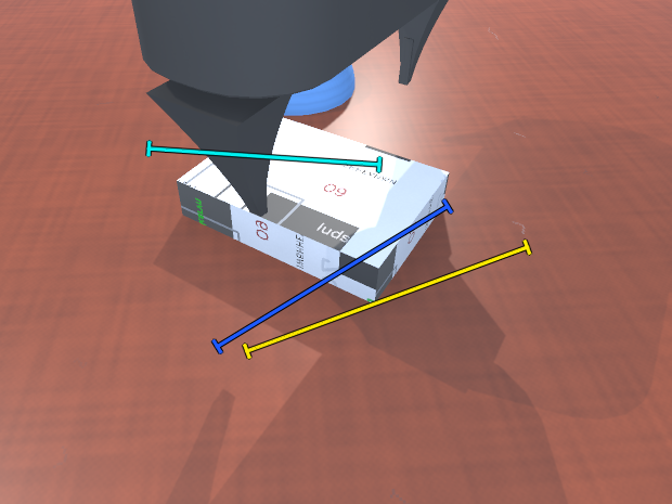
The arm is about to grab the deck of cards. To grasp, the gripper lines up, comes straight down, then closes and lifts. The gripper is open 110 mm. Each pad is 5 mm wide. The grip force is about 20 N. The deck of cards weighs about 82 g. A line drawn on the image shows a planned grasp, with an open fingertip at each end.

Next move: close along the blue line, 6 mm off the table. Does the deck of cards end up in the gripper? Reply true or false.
false
